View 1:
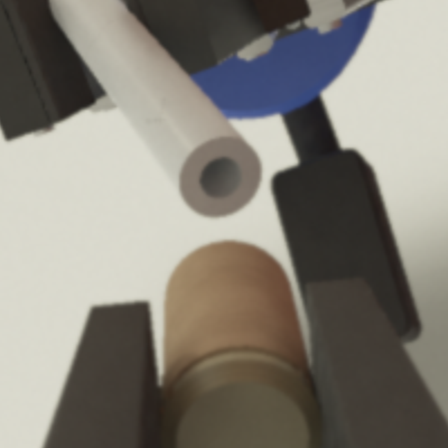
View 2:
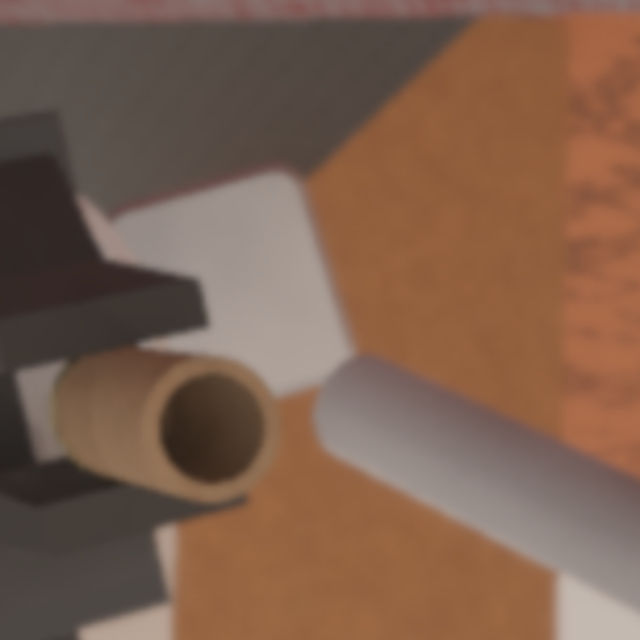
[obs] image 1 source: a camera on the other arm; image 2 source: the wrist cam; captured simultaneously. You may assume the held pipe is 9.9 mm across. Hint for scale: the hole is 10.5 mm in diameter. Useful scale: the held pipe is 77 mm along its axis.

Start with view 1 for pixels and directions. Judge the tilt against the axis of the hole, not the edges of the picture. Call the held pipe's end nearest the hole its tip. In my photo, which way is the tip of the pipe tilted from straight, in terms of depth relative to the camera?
Away from the camera

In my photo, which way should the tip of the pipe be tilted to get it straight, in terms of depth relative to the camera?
Toward the camera

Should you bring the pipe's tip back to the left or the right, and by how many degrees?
The left, 15°

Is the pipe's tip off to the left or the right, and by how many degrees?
The right, 15°

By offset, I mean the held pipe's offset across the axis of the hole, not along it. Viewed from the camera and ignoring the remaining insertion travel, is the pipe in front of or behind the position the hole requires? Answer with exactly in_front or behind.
in_front

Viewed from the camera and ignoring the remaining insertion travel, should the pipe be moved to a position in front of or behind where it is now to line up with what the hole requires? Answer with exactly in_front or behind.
behind

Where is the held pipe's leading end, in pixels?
(221, 177)

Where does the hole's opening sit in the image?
(228, 300)

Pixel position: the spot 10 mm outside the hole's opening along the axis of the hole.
(225, 266)

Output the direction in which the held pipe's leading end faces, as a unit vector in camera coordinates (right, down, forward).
[0.34, 0.41, -0.84]

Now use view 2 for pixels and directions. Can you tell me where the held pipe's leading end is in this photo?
(359, 406)

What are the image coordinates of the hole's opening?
(212, 429)

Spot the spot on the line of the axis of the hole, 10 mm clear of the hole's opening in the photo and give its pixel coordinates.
(253, 437)

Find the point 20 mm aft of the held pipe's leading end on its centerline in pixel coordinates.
(495, 473)

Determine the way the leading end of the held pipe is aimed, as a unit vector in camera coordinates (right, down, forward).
[-0.66, -0.36, 0.66]

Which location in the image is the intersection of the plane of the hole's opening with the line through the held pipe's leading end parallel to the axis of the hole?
(310, 399)

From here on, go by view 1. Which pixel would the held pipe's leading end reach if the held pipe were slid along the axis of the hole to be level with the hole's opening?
(224, 208)

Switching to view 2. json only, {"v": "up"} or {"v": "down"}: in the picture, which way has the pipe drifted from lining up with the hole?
{"v": "up"}
